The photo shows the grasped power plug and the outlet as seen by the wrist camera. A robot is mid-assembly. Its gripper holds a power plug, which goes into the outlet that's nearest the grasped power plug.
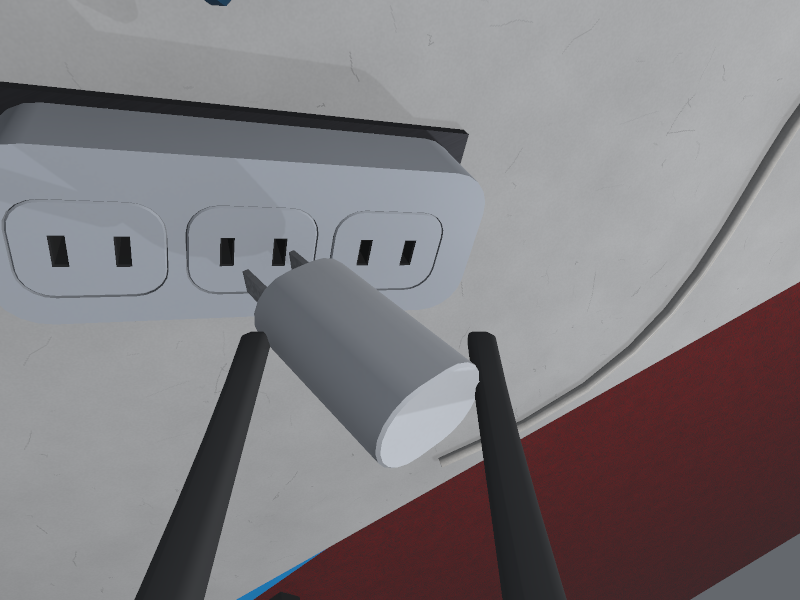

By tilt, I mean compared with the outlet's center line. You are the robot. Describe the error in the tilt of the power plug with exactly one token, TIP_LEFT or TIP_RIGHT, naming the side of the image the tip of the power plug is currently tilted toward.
TIP_LEFT
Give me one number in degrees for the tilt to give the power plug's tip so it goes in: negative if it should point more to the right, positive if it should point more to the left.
-21°
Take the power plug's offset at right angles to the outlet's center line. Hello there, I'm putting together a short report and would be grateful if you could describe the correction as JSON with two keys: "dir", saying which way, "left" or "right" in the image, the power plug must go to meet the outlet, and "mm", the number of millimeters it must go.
{"dir": "left", "mm": 2.8}
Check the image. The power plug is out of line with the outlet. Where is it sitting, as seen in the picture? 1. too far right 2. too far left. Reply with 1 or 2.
1
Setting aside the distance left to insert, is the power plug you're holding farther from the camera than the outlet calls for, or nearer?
Farther
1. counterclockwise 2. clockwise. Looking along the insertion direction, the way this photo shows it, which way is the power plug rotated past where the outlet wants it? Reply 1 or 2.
1
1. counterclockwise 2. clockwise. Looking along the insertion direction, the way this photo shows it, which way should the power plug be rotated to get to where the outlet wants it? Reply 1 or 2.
2
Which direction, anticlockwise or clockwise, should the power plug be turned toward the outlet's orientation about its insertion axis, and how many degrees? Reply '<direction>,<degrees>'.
clockwise,13
